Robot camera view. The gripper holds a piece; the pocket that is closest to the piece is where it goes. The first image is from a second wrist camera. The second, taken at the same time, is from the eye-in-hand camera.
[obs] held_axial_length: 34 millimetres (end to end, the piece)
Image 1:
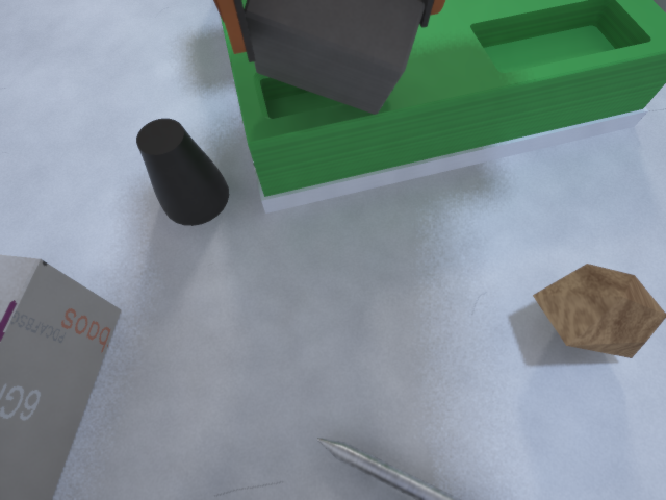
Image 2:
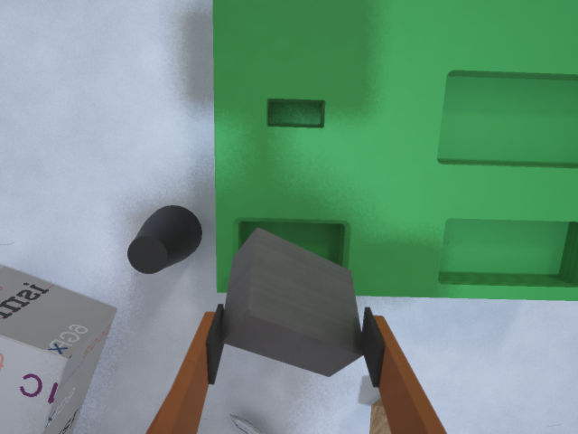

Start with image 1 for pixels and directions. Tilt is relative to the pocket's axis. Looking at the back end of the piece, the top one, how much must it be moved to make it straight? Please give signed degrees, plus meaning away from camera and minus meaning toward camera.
+28°
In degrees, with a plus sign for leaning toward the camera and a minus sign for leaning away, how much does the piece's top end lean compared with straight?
+28°
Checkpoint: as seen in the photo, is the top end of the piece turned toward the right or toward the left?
right
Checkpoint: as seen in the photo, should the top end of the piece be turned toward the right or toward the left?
left
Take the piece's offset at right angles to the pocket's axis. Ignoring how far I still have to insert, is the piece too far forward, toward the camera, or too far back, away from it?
It's too far forward.
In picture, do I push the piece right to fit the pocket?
No
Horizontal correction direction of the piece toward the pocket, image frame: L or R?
L
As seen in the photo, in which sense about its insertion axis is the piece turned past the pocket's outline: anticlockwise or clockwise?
clockwise
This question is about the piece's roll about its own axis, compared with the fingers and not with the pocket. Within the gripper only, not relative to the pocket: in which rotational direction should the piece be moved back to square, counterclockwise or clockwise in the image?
Counterclockwise
